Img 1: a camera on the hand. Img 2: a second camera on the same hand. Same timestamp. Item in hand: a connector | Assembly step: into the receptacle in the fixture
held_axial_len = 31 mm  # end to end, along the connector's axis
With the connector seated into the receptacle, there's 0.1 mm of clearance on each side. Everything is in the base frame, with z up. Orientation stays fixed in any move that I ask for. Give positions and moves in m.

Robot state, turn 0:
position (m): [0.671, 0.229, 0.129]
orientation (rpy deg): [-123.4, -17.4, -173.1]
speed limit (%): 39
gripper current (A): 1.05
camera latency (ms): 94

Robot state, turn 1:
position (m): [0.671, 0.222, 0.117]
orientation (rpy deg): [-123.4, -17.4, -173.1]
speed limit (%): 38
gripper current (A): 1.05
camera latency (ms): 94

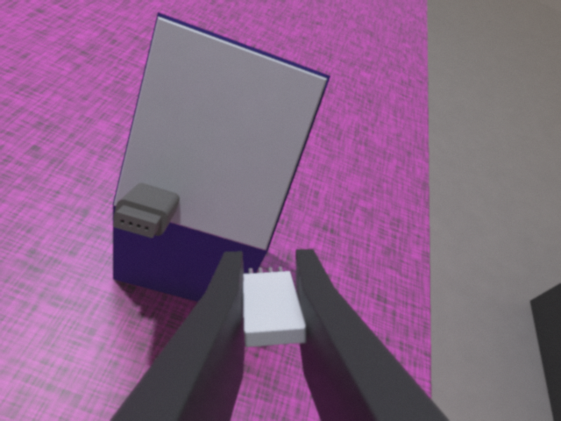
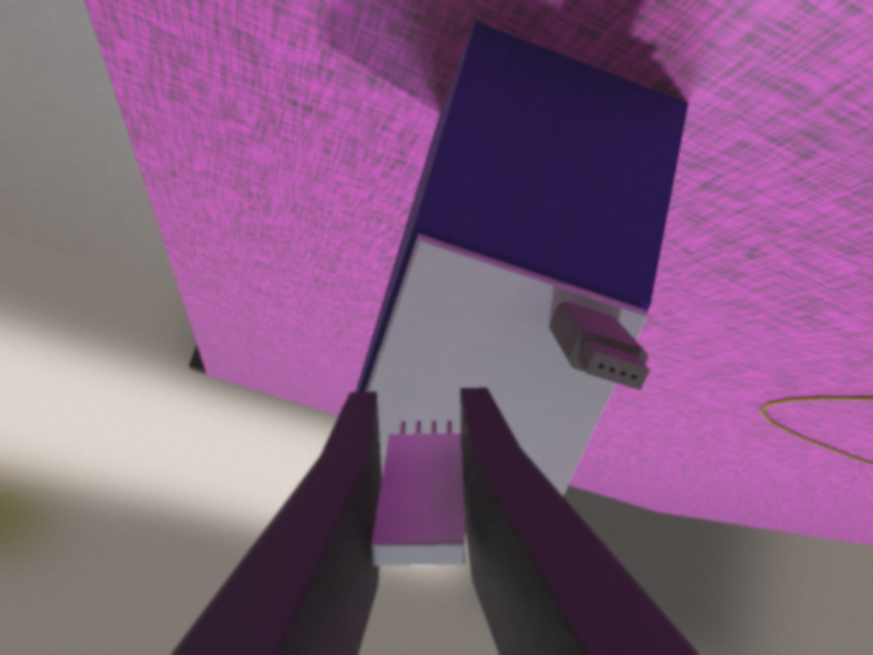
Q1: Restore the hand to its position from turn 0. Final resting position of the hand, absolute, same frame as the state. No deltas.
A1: [0.671, 0.229, 0.129]
